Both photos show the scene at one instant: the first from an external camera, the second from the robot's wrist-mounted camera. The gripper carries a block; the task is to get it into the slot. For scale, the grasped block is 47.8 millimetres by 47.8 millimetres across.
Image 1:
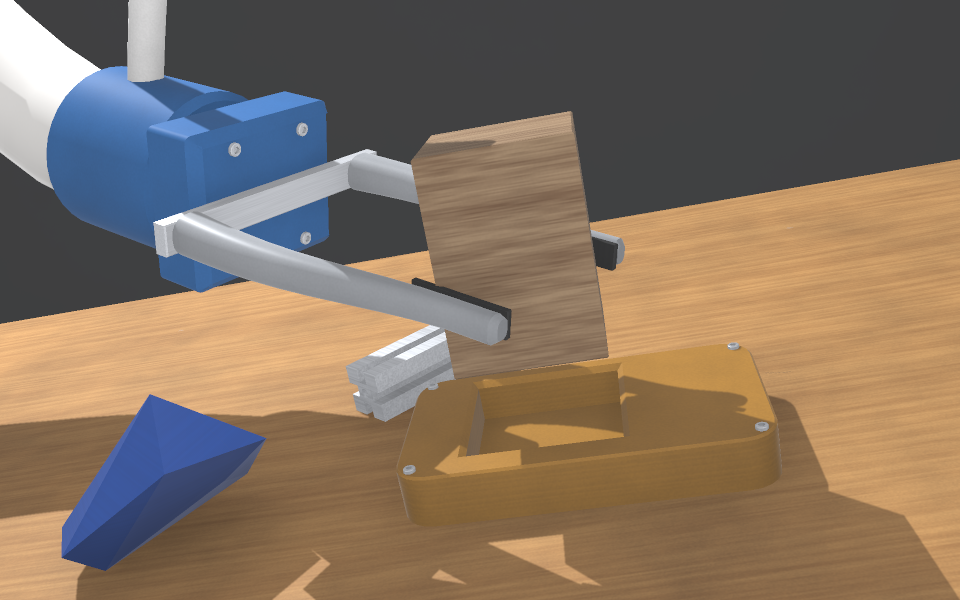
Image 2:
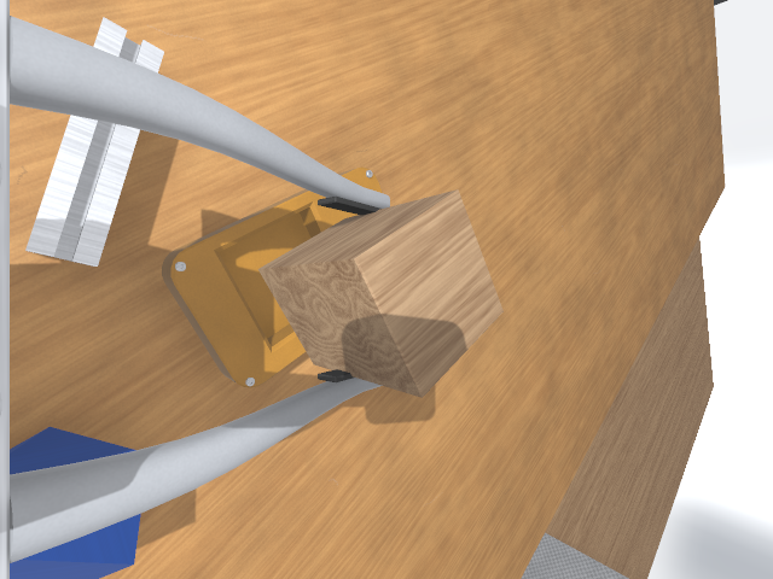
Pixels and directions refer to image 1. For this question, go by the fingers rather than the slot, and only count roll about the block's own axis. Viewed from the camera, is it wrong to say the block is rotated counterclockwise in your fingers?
No
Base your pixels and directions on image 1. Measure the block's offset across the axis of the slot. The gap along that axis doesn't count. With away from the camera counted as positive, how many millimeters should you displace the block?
6.7 mm
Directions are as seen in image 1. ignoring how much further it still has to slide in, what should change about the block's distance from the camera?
make it farther
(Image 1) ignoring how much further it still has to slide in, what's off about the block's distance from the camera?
it's too close
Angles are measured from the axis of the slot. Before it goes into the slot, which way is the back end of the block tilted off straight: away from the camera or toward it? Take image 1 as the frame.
The back end is tilted 4° away from the camera.
